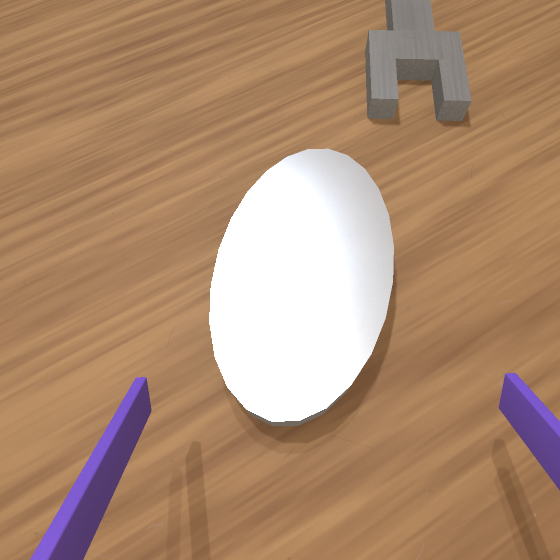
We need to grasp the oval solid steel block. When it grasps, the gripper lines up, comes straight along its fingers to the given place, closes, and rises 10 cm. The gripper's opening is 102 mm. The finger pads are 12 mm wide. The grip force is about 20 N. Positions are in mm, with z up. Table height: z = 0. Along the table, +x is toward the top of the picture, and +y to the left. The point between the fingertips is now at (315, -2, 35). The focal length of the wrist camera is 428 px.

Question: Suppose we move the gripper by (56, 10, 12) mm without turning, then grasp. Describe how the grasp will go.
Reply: The fingers miss it, and close on air.

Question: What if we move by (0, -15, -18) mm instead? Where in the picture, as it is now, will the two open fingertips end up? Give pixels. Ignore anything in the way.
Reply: (211, 402) and (522, 399)

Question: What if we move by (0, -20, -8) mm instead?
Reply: (221, 397) and (555, 394)

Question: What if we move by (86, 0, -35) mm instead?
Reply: (197, 213) and (424, 209)
